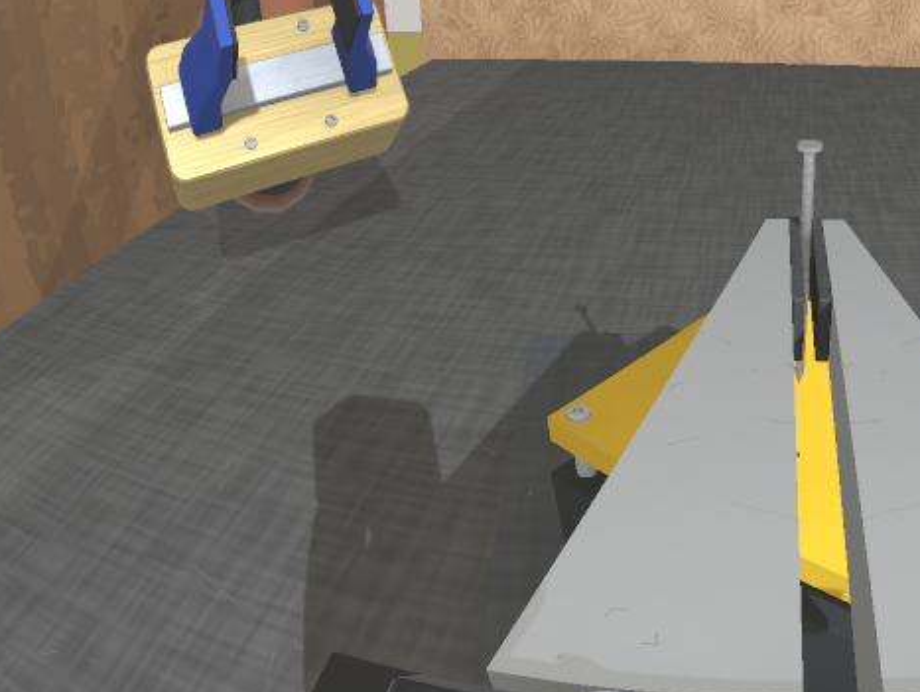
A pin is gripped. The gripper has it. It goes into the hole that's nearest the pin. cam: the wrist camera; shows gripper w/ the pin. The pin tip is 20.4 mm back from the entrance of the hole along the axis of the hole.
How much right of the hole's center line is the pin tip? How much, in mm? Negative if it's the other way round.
0.6
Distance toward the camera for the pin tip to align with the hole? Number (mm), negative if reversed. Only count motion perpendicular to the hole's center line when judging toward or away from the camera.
0.1
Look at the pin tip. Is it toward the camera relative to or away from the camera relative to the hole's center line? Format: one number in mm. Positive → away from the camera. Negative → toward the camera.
0.1
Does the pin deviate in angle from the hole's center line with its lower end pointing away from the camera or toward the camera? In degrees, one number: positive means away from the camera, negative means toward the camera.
0
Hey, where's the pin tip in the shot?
(798, 382)
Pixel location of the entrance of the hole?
(792, 454)
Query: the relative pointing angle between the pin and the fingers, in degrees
89°
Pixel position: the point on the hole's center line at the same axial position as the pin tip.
(795, 382)
